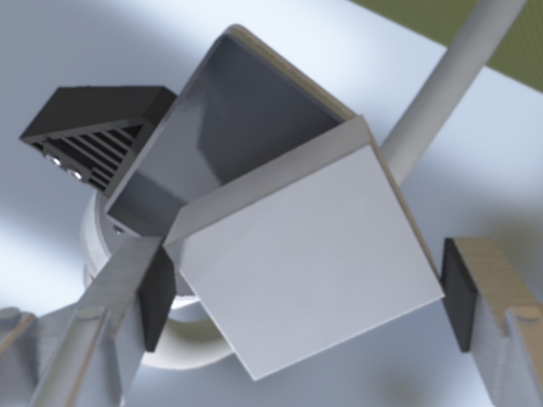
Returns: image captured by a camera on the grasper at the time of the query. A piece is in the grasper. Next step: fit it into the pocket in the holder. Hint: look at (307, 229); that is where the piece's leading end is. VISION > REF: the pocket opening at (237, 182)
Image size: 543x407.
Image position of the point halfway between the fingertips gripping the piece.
(307, 265)
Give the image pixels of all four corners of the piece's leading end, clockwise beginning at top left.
(184, 208), (360, 116), (426, 249), (261, 326)
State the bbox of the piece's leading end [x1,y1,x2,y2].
[184, 116, 426, 326]
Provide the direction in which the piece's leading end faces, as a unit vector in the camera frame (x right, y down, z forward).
[0.00, -0.45, 0.89]
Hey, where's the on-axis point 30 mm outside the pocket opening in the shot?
(225, 225)
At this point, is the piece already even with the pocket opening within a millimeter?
Yes
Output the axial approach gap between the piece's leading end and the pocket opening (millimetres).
0.1 mm
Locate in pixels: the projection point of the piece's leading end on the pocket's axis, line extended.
(237, 182)
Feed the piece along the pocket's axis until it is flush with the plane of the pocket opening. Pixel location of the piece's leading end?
(307, 229)
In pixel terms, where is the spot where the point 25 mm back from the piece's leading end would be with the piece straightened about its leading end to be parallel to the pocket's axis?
(307, 269)
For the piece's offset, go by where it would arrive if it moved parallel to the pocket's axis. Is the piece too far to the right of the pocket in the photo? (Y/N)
Y
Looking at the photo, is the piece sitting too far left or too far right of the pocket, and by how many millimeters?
Too far right, 20.3 mm
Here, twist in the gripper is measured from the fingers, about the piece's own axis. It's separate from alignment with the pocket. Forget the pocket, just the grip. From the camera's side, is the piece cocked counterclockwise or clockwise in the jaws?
counterclockwise
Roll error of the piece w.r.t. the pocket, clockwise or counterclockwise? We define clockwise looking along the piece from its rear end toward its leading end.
Clockwise
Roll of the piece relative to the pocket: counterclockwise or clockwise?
Clockwise
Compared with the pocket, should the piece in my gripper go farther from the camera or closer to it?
It should go closer to the camera.
